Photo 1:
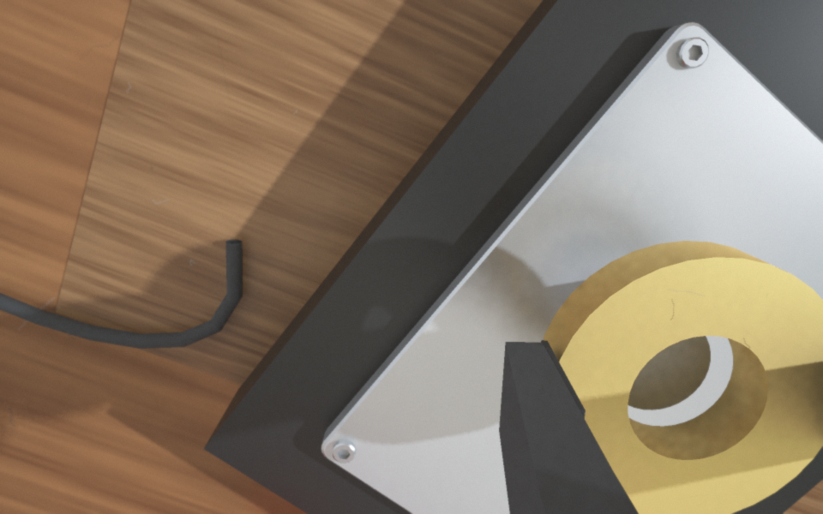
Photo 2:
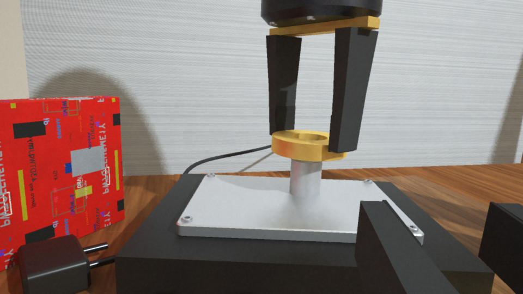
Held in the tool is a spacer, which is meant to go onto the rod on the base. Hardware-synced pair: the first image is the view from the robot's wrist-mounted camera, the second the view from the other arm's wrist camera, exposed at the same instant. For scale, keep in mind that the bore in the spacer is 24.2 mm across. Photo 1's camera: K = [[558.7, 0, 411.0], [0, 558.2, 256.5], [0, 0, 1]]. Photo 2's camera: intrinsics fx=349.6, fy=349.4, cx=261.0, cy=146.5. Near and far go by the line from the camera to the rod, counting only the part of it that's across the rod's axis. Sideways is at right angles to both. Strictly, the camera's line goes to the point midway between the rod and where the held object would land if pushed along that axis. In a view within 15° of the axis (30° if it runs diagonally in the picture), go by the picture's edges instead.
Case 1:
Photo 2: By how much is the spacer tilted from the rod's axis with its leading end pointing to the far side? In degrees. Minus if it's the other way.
1
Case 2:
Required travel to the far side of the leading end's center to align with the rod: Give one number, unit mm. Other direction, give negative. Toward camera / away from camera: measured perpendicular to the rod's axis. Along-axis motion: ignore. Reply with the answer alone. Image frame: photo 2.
-0.8
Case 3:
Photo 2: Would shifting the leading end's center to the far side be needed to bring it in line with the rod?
no
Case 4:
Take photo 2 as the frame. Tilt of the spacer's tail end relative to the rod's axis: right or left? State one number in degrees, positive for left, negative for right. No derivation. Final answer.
-1
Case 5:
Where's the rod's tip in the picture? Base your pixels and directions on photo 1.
[656, 363]
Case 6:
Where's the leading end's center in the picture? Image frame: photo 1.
[669, 370]
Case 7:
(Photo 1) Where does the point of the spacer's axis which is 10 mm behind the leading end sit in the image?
[696, 398]
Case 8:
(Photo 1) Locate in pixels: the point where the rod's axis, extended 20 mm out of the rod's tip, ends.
[707, 419]
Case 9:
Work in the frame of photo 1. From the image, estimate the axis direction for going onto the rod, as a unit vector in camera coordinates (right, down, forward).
[0.00, -0.28, 0.96]
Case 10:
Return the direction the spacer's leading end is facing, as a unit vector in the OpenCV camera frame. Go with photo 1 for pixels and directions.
[-0.02, -0.28, 0.96]
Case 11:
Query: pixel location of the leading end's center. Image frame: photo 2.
[308, 151]
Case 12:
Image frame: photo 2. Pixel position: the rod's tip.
[306, 159]
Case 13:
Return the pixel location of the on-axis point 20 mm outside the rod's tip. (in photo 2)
[308, 130]
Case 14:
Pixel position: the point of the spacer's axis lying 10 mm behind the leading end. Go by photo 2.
[309, 137]
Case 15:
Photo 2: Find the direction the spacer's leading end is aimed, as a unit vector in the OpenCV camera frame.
[-0.05, 0.97, 0.22]
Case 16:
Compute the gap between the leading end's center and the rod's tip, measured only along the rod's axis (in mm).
5.3 mm
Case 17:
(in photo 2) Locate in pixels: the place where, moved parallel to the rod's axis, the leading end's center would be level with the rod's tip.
[307, 159]
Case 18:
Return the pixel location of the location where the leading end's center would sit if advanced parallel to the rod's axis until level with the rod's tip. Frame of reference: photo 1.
[657, 357]
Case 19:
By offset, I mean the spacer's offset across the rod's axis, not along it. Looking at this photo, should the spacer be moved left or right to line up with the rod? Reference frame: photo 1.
It should be moved left.
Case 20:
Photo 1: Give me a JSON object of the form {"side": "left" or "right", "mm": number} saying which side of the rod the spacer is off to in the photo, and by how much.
{"side": "right", "mm": 0.8}
